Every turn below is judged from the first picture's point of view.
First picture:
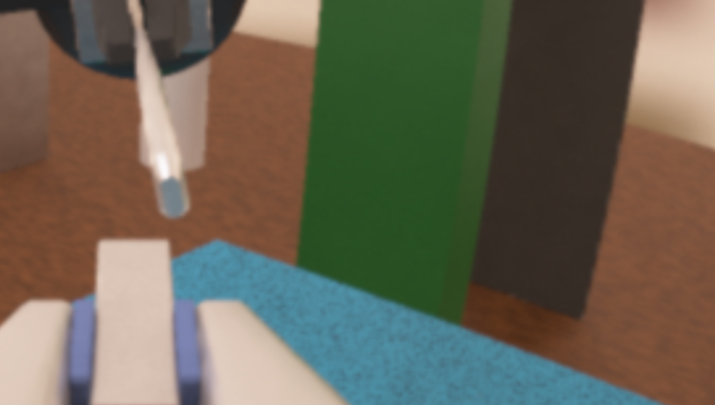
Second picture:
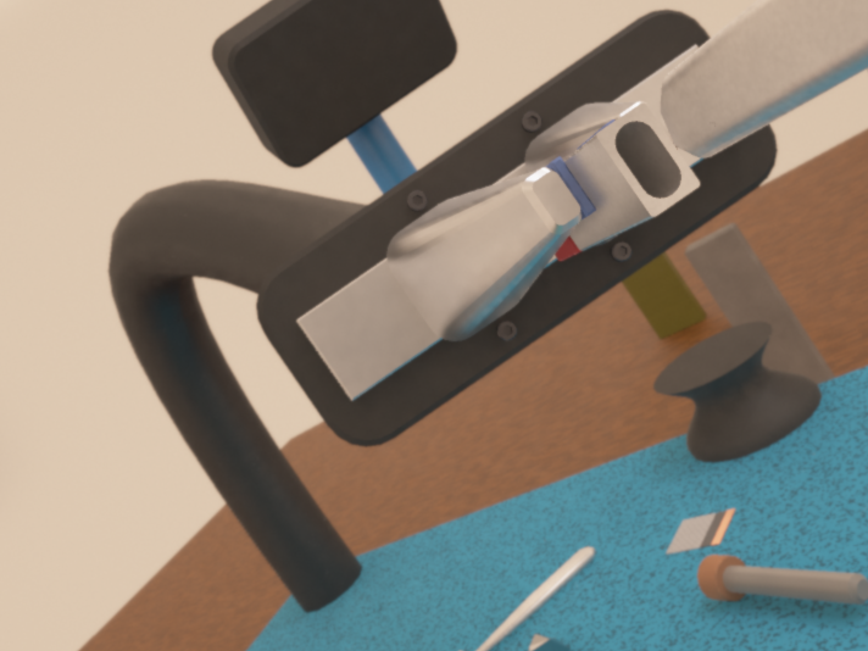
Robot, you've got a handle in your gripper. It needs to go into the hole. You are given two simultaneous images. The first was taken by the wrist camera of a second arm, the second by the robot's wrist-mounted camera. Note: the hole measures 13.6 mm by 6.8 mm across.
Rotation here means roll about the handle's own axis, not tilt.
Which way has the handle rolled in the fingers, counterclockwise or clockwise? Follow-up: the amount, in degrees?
5 degrees counterclockwise

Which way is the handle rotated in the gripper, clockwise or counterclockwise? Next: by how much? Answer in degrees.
5 degrees counterclockwise
